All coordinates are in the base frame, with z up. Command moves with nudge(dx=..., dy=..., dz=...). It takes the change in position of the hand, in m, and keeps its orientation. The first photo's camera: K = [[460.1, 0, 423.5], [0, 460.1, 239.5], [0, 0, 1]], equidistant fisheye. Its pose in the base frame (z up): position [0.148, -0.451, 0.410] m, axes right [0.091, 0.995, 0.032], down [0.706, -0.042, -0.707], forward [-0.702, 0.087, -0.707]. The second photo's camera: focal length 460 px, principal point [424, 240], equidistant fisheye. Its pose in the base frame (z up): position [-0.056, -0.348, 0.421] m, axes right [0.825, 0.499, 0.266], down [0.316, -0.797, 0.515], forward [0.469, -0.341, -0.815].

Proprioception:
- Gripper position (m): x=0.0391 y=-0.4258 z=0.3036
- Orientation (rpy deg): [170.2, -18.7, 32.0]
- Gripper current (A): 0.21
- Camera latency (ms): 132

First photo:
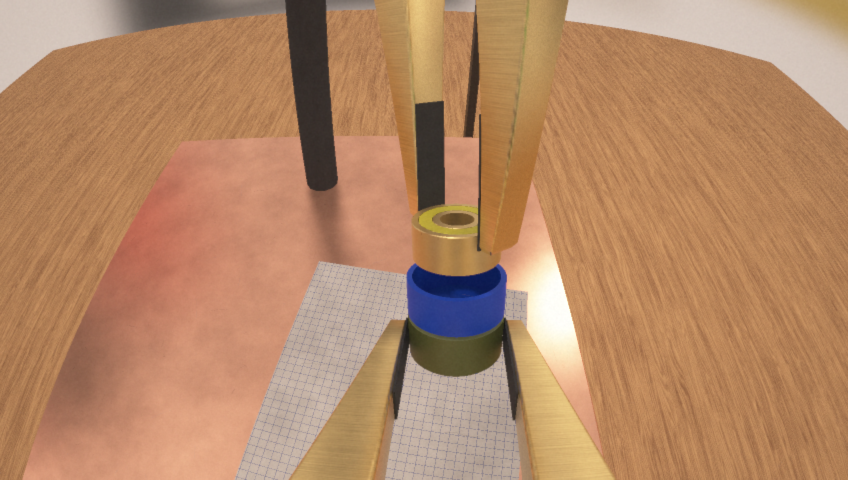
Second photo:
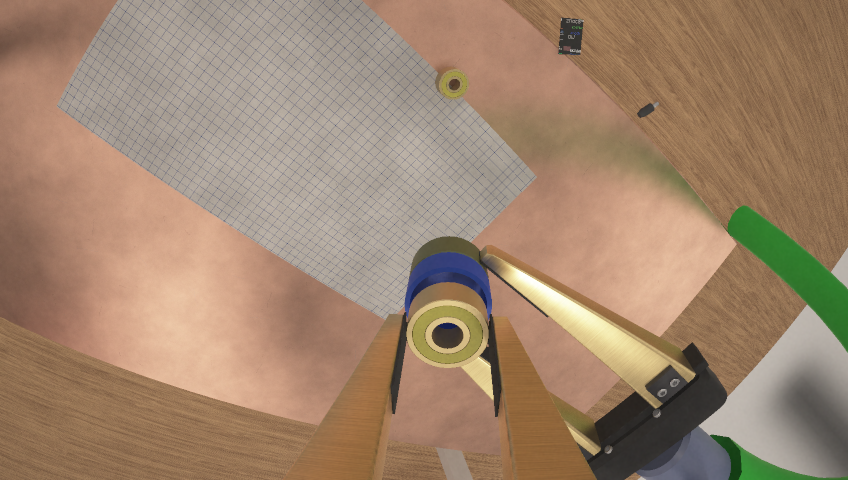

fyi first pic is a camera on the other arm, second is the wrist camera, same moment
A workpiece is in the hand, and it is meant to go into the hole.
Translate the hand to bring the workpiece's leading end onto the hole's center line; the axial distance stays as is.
nudge(dx=0.0001, dy=0.0000, dz=0.0000)
